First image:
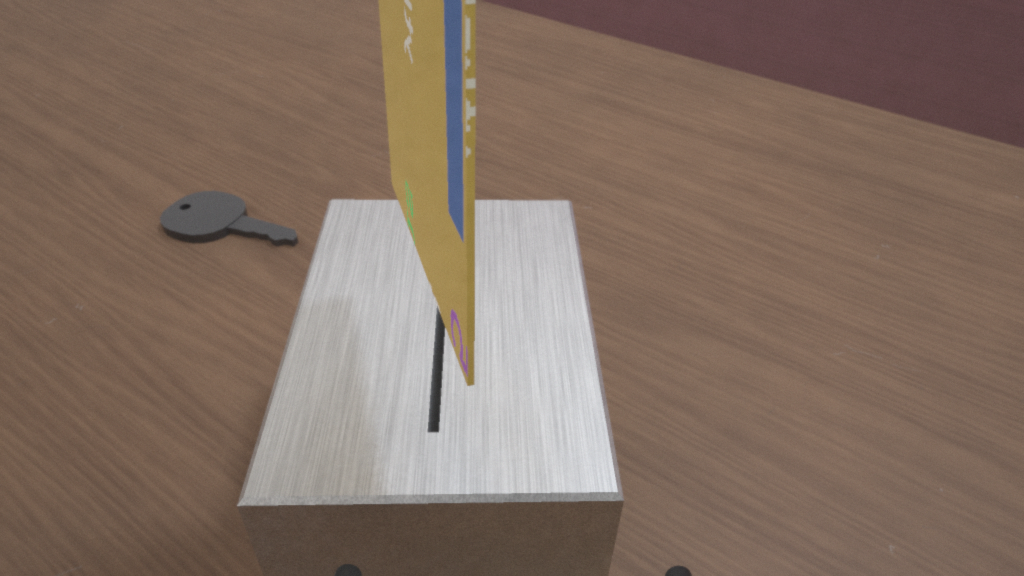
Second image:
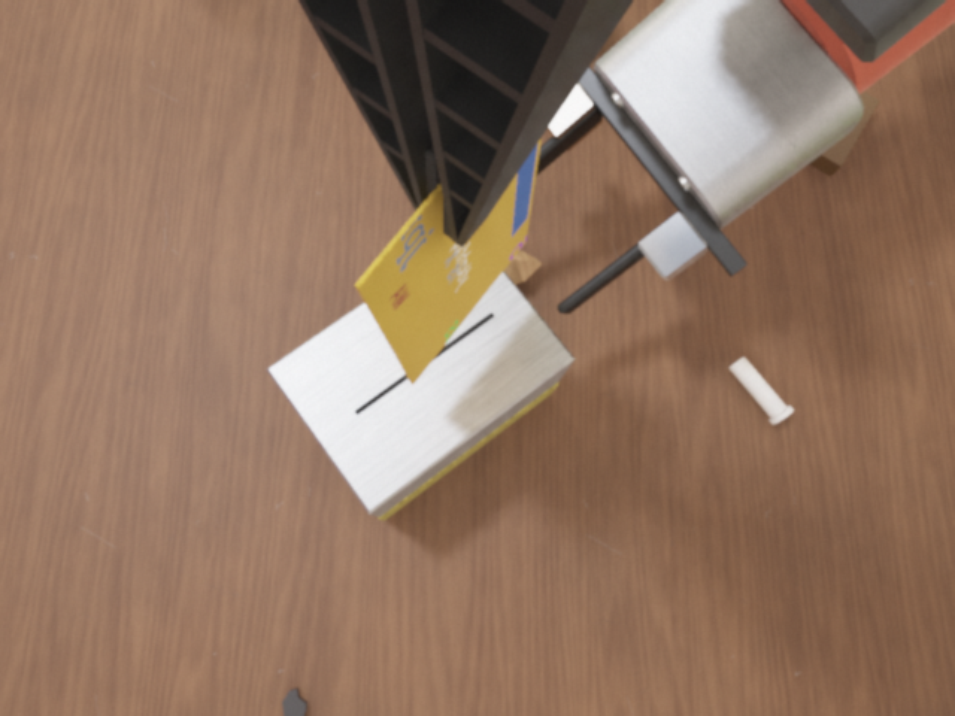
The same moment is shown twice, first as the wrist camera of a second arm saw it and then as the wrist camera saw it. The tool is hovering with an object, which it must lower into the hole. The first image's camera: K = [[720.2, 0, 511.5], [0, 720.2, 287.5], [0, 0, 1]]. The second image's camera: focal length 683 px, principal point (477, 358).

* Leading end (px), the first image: (425, 266)
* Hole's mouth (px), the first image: (440, 317)
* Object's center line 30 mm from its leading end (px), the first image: (416, 68)
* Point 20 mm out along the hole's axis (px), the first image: (436, 230)
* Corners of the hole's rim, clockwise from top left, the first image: (442, 235), (450, 235), (439, 429), (427, 430)
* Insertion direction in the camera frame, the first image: [-0.02, 0.77, 0.64]
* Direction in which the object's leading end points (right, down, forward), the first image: [-0.03, 0.81, 0.58]
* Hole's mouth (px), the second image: (426, 362)
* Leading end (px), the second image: (469, 311)
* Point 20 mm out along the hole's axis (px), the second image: (424, 345)
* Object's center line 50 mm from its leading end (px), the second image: (464, 246)
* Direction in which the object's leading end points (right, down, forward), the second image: [0.01, 0.22, 0.98]
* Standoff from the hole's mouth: 24.8 mm
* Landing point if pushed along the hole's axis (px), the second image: (467, 335)
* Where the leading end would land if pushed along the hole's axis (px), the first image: (432, 380)
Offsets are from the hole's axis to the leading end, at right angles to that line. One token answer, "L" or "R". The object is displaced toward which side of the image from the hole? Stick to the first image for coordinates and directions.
L
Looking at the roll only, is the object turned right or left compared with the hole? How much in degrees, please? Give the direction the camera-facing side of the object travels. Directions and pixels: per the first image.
Right, 15 deg
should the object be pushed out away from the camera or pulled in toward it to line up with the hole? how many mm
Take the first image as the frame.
pushed out away from the camera, 15.9 mm
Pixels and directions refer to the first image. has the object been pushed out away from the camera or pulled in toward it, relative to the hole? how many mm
pulled in toward the camera, 15.9 mm
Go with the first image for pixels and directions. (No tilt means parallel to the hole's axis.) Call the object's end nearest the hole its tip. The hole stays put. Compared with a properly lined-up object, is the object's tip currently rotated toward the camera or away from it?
The tip is rotated 4° toward the camera.
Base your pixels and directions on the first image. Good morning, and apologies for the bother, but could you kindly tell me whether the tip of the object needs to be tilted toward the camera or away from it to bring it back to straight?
Away
